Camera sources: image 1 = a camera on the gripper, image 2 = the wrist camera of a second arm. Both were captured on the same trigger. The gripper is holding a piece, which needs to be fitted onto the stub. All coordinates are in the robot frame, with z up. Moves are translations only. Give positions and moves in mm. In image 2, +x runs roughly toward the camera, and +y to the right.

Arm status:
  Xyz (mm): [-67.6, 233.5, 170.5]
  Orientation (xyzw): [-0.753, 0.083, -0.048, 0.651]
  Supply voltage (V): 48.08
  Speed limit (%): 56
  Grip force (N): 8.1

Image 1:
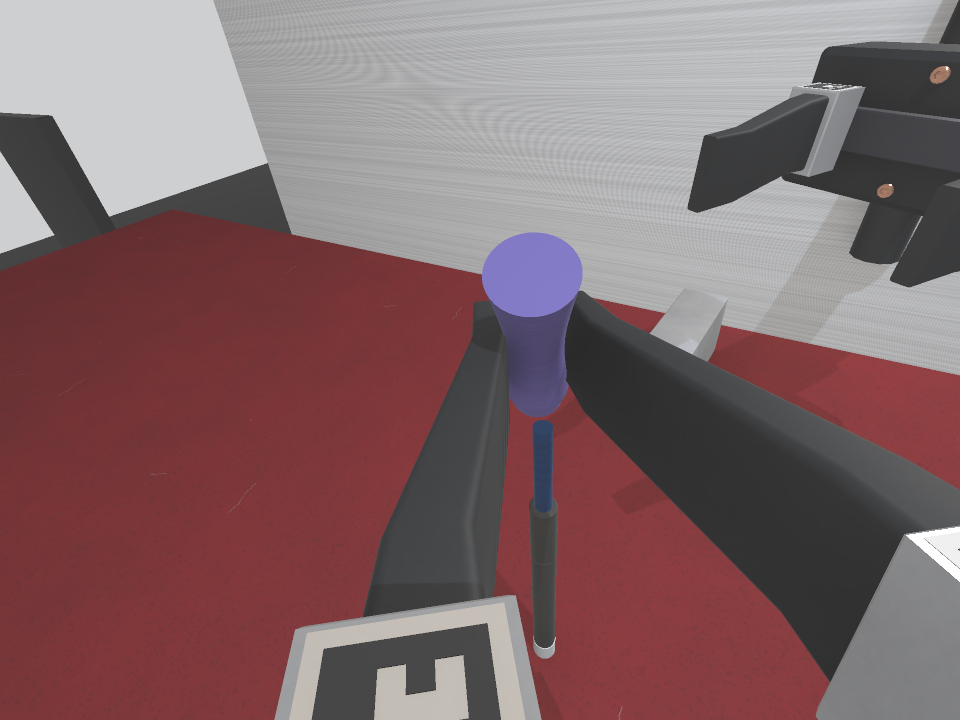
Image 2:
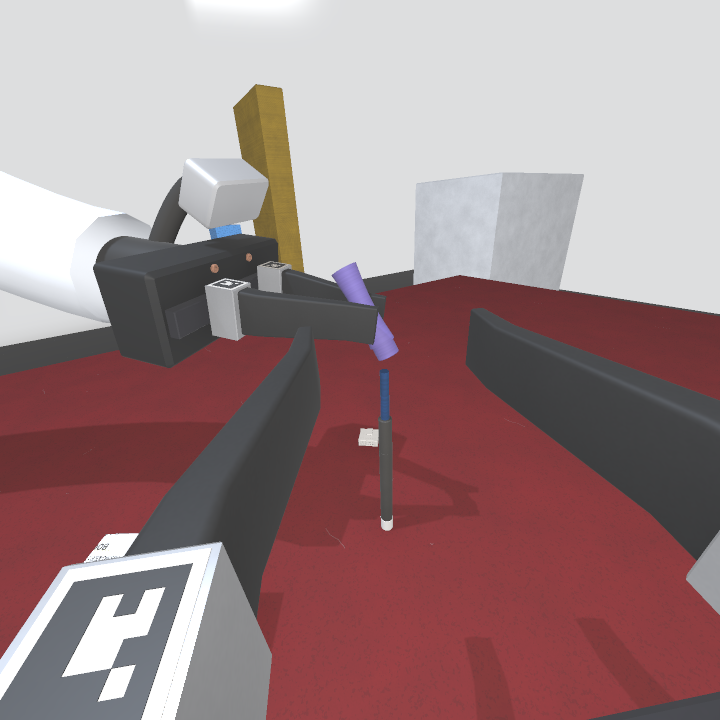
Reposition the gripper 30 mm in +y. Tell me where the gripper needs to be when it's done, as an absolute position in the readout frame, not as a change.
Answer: [-67.6, 263.5, 170.5]
